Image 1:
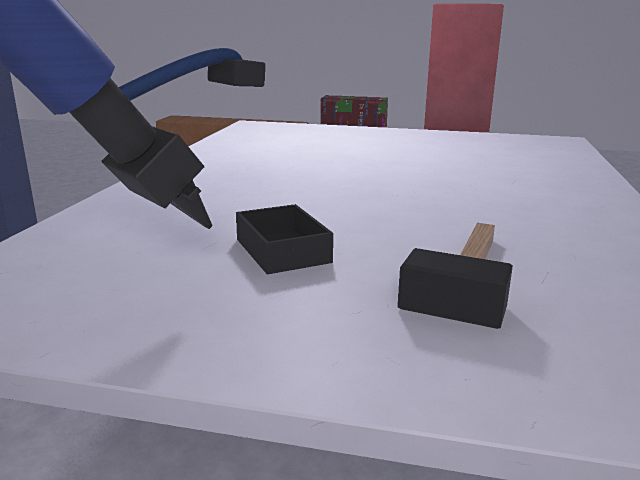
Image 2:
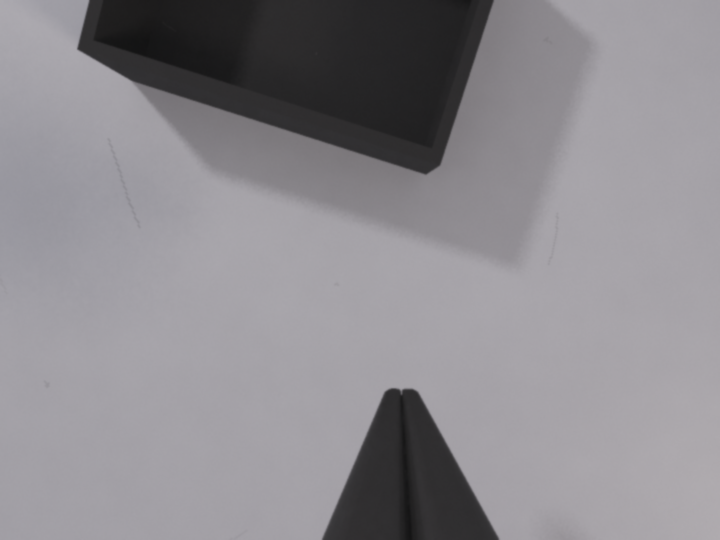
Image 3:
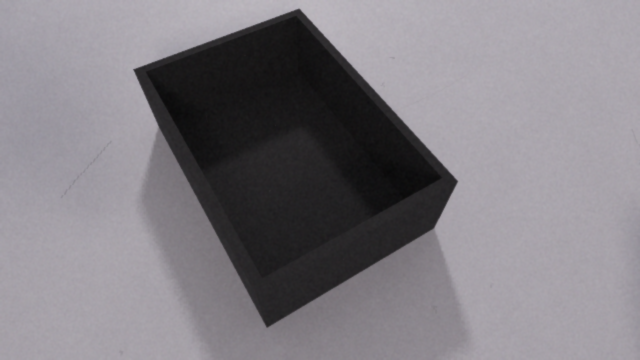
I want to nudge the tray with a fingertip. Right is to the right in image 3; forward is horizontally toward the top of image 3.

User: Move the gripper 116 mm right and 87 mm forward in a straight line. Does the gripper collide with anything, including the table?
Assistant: No
